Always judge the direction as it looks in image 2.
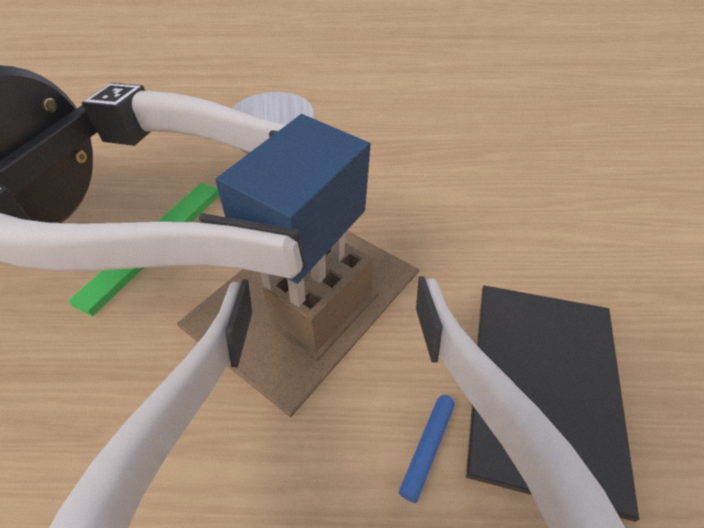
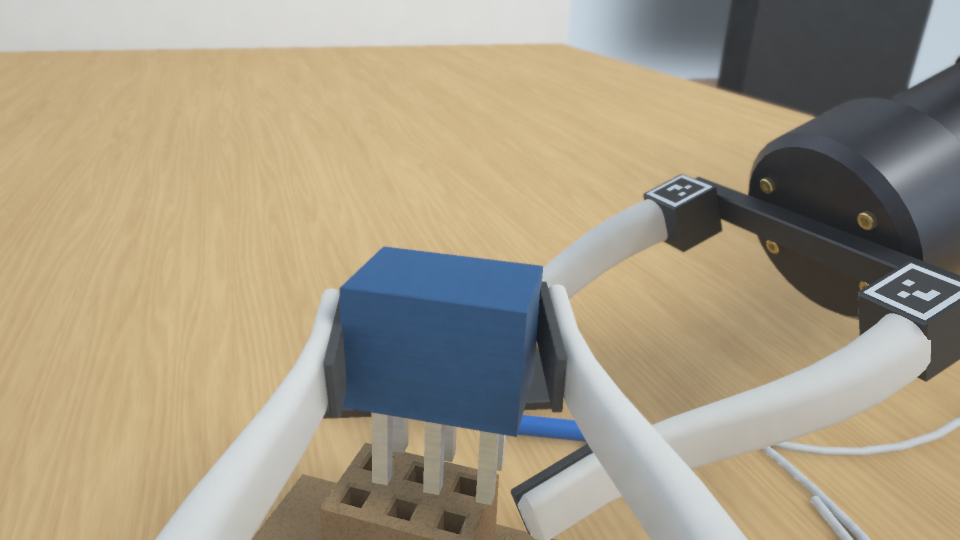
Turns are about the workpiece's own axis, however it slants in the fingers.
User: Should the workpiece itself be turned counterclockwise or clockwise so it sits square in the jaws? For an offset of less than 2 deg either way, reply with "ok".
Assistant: Counterclockwise
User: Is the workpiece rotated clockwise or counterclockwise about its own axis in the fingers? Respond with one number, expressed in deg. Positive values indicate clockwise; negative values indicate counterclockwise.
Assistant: 15
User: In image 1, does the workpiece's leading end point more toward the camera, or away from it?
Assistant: Away
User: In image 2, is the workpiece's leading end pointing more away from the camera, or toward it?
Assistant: Away
